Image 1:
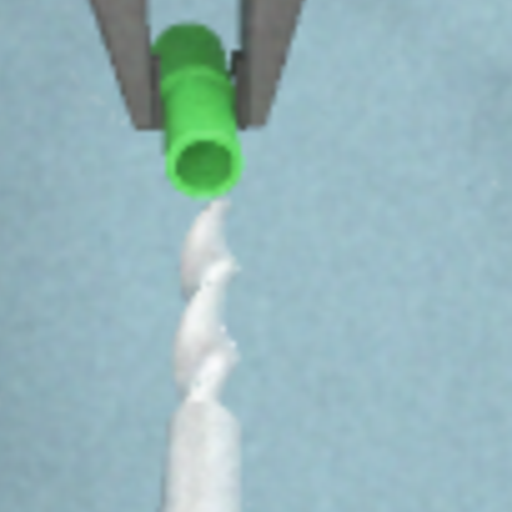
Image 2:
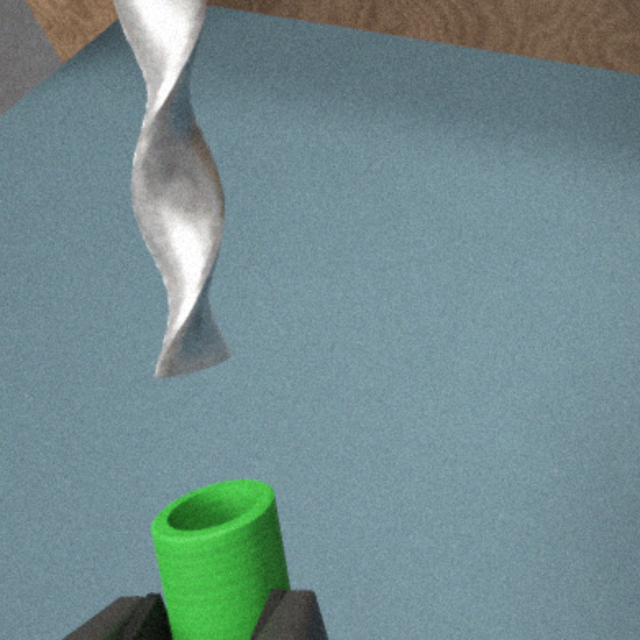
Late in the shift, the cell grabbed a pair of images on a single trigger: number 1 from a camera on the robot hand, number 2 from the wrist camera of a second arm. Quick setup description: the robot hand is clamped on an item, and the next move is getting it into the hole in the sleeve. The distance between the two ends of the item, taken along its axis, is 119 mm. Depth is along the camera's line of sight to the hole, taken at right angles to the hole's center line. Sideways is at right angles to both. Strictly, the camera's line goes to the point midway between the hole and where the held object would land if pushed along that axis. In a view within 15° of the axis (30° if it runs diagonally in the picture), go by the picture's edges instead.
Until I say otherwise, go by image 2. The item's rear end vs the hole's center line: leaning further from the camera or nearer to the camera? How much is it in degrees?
nearer, 3 deg
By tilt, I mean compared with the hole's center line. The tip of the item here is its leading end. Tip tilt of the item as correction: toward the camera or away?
As correction, the tip should be tilted 3° toward the camera.
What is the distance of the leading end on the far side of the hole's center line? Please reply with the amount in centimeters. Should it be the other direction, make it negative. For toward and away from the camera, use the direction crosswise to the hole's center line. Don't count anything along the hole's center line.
0.13
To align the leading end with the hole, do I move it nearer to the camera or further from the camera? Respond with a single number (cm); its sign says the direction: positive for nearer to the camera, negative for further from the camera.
0.13
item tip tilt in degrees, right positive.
-4
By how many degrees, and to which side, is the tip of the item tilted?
4° to the left
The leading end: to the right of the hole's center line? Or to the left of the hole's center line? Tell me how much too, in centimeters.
right, 0.08 cm
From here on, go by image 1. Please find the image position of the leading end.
(211, 219)
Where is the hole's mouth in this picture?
(204, 165)
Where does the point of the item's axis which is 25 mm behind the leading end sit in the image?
(209, 285)
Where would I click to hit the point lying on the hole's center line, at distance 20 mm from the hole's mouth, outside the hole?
(211, 210)
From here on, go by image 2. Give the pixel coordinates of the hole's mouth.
(214, 506)
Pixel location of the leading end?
(194, 365)
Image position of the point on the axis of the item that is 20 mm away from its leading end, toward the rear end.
(181, 226)
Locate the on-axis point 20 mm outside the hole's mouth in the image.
(190, 375)
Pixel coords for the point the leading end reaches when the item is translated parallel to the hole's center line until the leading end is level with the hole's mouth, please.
(219, 500)
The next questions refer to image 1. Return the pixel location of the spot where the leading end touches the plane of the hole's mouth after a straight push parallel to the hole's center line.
(204, 172)
